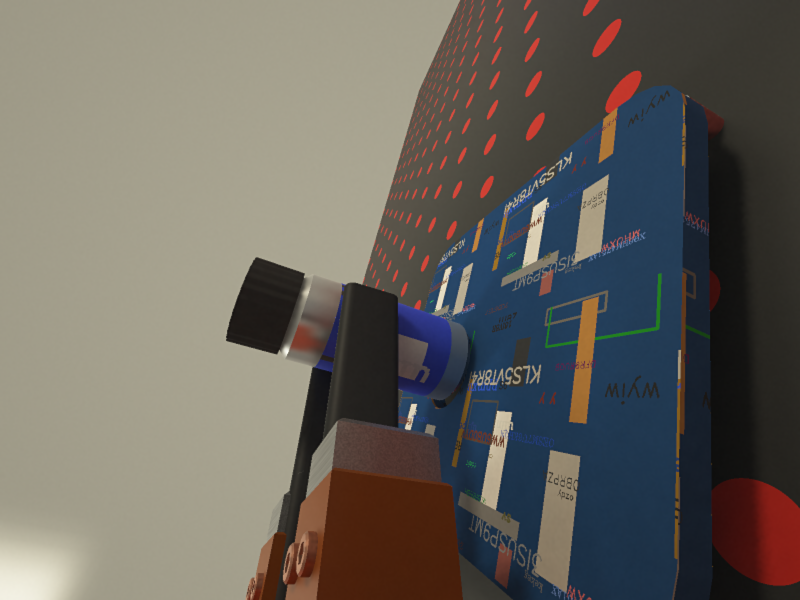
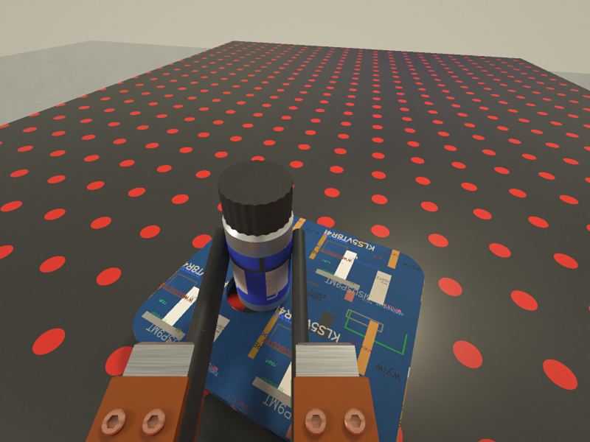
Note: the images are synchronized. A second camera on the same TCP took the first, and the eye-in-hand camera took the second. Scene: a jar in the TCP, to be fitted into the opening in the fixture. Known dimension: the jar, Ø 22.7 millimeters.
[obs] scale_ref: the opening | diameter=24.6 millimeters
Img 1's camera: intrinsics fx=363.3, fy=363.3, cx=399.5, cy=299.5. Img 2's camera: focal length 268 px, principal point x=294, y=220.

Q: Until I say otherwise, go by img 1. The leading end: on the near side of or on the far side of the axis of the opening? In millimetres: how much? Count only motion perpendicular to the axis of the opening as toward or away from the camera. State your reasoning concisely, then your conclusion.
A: Img 1: leading end at x=452, y=362, opening at x=448, y=367
Img 2: leading end at x=263, y=289, opening at x=253, y=288
Let g be the gap along the axis, d the offset away from img 1's camera, and s the offset downward in img 1
s ≈ -1.8 mm
In img 1 it looks -0.5 mm out along the axis: 0.91 g + 0.4 d = -0.5
In img 2 it looks 4.4 mm across the axis (right is positive): -0.61 d - 0.79 s = 4.4
Solving: g = 1.6 mm, d = -4.9 mm
Final answer: Near side, 4.9 mm

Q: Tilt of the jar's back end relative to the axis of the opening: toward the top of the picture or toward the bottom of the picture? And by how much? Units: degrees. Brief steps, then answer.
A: Leading end at x=452, y=362
50 mm back along its center line: x=280, y=310
If it were straight, that would be at x=283, y=303
The difference has a component of 7.5 px toward the bottom of the picture
At about 3.94 px/mm, that's 7.5 / 3.94 = 1.9 mm
Its back end leans asin(1.9 / 50) = 2° that way, so its leading end points toward the top of the picture
Final answer: Down, 2°

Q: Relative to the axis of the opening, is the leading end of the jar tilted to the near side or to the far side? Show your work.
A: If it were straight, the jar would be seen about 66° from end-on
It's seen about 63° from end-on
Its back end leans 66 - 63 = 3° to the near side, so its leading end points to the far side
Final answer: Far side
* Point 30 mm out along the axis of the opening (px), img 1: x=356, y=335
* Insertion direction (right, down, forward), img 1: [0.91, 0.35, 0.23]
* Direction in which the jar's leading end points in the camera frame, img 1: [0.91, 0.31, 0.29]
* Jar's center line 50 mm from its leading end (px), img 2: x=257, y=204
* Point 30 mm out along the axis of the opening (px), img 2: x=247, y=241
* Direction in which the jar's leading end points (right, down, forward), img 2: [-0.04, 0.71, 0.71]
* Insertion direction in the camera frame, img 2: [-0.02, 0.75, 0.66]
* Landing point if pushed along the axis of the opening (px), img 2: x=263, y=291
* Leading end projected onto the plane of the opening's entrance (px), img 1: x=456, y=364

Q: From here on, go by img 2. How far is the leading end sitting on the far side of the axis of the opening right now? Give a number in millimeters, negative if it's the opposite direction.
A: -2.5

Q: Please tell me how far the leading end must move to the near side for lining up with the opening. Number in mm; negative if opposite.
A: -2.5
